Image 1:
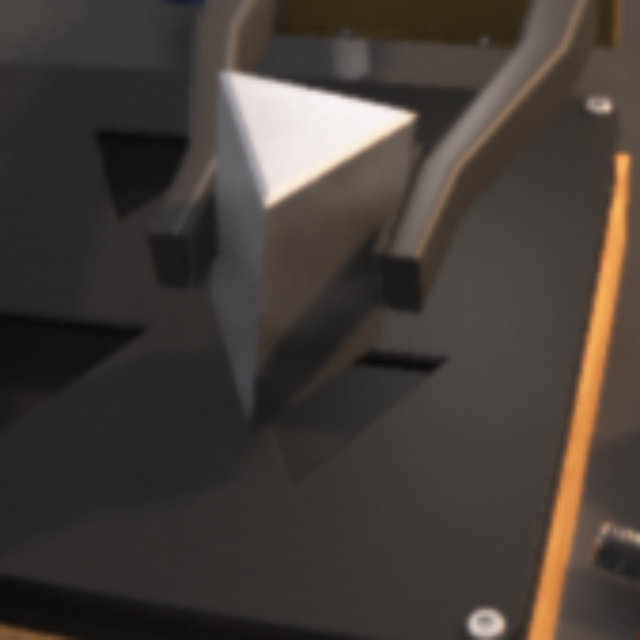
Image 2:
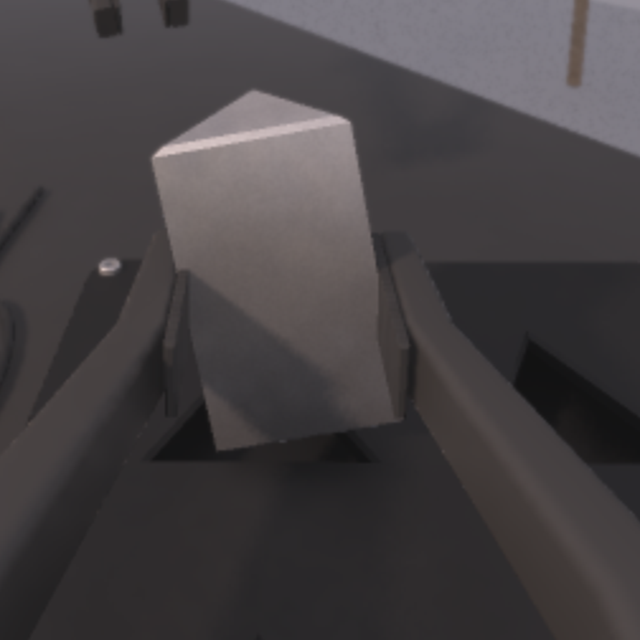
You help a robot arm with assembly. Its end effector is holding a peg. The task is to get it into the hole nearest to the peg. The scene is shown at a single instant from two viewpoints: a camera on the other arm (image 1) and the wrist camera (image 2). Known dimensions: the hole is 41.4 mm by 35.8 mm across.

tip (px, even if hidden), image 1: (281, 360)
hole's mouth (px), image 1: (325, 390)
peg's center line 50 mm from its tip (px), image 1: (297, 168)
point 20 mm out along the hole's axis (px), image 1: (314, 313)
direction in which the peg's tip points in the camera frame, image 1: [-0.08, 0.68, 0.73]
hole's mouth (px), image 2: (261, 409)
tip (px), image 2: (308, 403)
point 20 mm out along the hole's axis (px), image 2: (261, 321)
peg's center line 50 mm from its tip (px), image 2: (260, 166)
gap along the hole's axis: 3.9 mm
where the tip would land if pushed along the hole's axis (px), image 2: (308, 420)
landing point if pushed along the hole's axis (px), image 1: (283, 374)

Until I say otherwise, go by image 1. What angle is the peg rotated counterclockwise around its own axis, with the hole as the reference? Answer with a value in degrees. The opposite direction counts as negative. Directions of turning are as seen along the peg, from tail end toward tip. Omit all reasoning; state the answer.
0

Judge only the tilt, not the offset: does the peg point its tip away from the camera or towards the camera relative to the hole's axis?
away

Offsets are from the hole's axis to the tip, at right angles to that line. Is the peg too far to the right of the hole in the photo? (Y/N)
N

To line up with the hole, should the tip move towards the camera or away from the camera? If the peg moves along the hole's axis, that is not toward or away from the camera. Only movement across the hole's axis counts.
towards

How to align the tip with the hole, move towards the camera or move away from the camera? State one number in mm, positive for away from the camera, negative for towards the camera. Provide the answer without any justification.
-6.1
